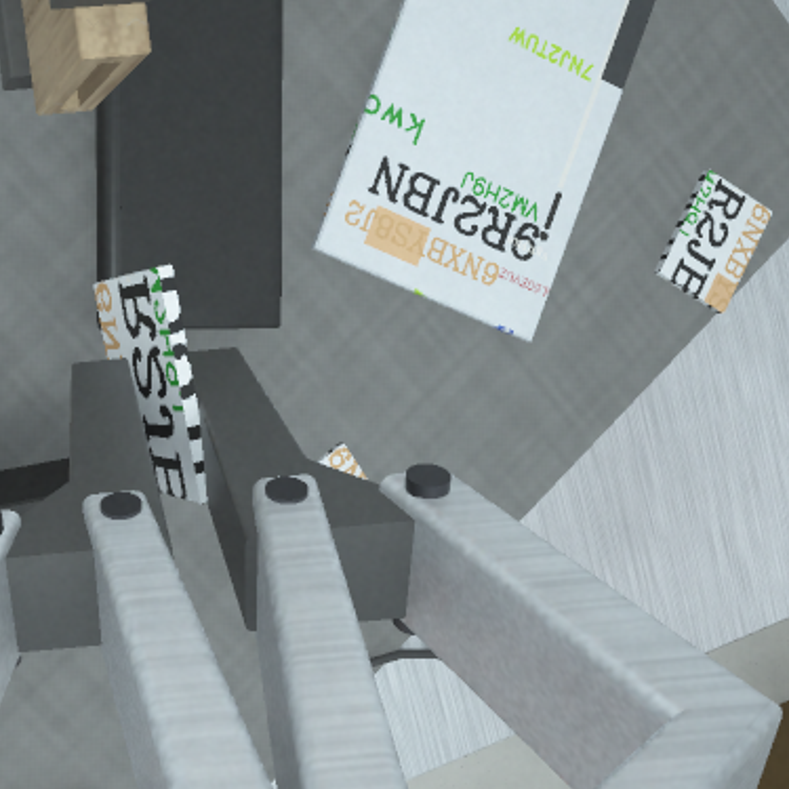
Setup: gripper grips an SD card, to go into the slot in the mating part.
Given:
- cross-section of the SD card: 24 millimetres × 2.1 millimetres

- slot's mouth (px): (88, 87)

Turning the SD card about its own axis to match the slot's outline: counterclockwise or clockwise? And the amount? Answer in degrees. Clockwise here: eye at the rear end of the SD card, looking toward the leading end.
counterclockwise, 7°
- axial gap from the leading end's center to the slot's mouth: 27.7 mm

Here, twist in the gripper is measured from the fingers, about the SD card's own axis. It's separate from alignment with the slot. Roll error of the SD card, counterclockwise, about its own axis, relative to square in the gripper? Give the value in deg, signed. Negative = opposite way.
-19
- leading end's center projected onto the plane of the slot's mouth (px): (104, 78)
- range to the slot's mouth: 15.0 cm

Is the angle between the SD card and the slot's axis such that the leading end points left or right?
left
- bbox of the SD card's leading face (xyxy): [93, 264, 172, 283]
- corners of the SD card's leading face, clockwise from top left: (93, 283), (157, 266), (172, 264), (105, 281)
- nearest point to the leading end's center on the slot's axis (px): (112, 277)

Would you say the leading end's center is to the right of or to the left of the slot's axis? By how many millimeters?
right, 2.5 mm
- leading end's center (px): (129, 274)
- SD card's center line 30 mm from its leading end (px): (167, 479)

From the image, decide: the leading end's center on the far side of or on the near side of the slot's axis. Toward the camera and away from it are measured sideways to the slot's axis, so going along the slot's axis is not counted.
near side

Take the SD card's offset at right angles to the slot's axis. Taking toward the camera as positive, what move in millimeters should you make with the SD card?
-4.0 mm
